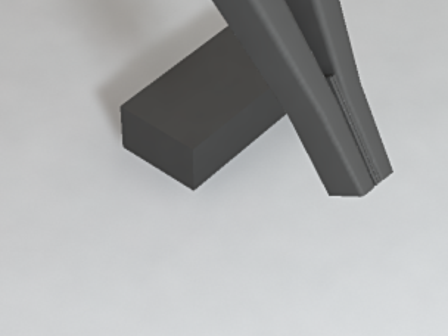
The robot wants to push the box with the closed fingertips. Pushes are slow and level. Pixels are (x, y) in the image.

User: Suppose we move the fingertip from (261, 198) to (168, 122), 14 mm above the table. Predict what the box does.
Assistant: It slides, and turns clockwise by about 45° (seen from above).

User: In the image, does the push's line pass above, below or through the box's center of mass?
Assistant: Below it

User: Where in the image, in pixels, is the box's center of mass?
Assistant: (214, 102)

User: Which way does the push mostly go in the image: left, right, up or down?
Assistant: left
